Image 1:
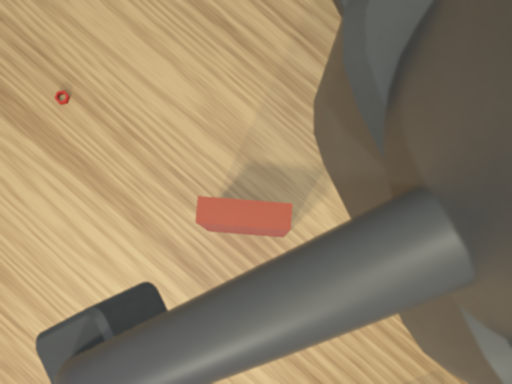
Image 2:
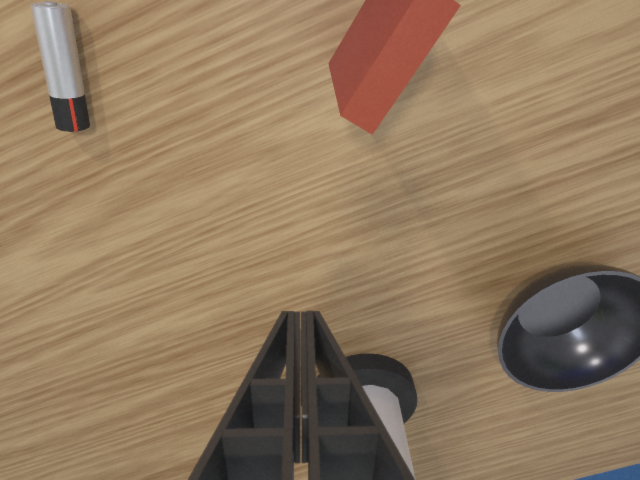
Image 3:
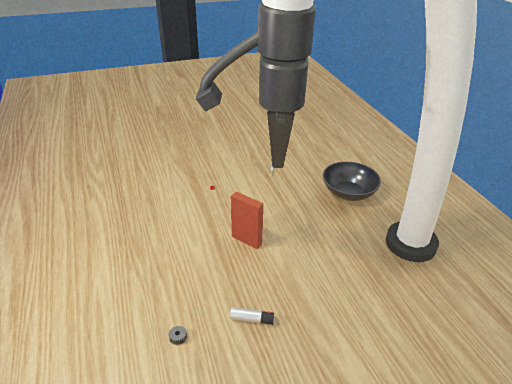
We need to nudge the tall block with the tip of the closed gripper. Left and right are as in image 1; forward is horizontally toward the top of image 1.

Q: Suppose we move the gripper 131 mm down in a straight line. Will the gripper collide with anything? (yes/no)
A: no
